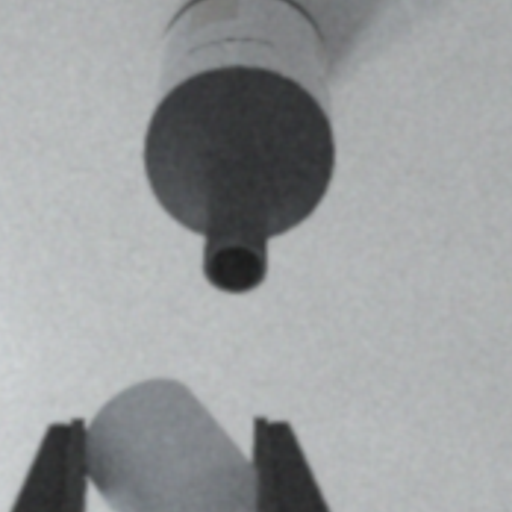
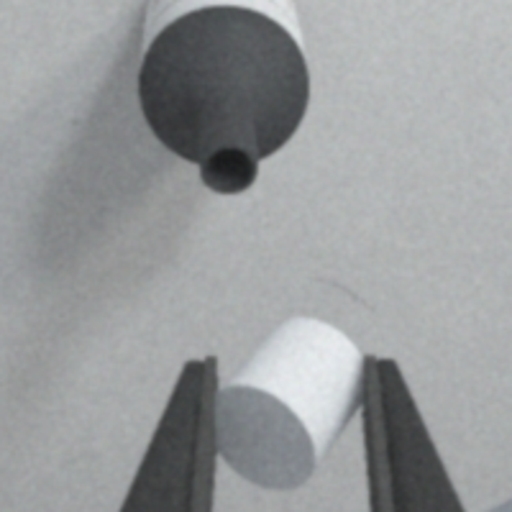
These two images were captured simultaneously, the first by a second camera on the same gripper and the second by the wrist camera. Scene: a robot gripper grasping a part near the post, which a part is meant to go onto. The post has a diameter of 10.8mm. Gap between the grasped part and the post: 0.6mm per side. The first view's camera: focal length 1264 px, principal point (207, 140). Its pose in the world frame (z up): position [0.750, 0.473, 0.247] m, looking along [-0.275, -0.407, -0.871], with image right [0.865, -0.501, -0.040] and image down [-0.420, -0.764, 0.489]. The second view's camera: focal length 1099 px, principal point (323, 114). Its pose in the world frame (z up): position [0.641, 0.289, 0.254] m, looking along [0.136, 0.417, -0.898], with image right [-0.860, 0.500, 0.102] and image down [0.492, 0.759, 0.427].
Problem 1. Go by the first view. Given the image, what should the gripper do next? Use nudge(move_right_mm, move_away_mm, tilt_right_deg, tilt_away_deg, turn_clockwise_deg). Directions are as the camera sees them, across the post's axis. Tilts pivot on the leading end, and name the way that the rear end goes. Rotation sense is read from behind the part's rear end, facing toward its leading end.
nudge(11.9, 7.1, -32, 1, 0)

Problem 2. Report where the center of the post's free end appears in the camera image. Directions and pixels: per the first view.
(235, 268)

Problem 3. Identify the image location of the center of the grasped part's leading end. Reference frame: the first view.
(139, 431)

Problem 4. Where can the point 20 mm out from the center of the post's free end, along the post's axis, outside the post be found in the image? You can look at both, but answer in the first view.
(232, 345)

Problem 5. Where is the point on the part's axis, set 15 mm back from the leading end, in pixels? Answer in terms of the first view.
(196, 509)

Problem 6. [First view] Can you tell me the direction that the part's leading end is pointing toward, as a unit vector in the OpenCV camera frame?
[-0.50, -0.44, 0.75]

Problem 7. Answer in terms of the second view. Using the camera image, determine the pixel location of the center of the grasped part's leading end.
(317, 366)

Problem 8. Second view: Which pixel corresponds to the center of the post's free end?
(229, 169)

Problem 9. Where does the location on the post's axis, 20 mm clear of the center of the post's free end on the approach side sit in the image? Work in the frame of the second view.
(232, 226)

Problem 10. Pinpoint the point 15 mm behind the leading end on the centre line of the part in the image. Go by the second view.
(267, 428)

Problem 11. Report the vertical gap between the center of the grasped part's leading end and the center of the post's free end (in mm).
48 mm

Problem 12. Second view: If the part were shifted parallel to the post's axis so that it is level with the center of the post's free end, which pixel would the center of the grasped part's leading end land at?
(292, 204)

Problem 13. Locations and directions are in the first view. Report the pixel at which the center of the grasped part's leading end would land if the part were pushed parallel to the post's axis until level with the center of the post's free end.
(164, 226)

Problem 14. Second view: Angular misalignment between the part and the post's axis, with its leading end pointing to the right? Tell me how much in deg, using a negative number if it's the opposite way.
32

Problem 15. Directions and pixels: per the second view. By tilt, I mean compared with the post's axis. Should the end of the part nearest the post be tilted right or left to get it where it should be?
left
